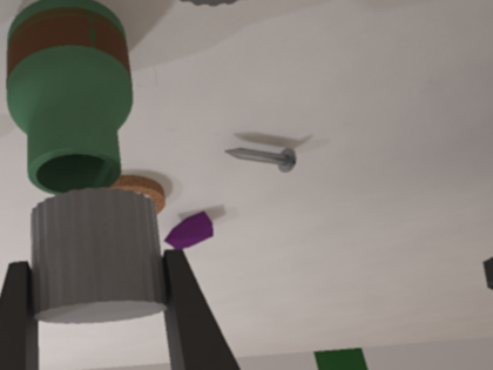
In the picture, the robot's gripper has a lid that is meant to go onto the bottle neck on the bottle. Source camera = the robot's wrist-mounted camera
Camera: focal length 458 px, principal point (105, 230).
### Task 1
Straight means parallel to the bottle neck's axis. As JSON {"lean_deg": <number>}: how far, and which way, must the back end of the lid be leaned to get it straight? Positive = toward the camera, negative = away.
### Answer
{"lean_deg": 4.4}

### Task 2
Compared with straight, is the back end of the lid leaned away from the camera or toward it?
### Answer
Away from the camera

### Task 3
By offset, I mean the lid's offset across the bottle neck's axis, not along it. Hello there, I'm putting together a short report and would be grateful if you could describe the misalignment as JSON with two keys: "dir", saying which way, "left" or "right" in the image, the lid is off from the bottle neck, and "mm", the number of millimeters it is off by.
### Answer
{"dir": "right", "mm": 3.7}

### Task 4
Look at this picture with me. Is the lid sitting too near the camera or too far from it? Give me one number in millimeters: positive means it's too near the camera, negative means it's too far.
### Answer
-3.4 mm

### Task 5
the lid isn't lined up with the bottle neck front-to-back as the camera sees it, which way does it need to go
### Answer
forward, toward the camera
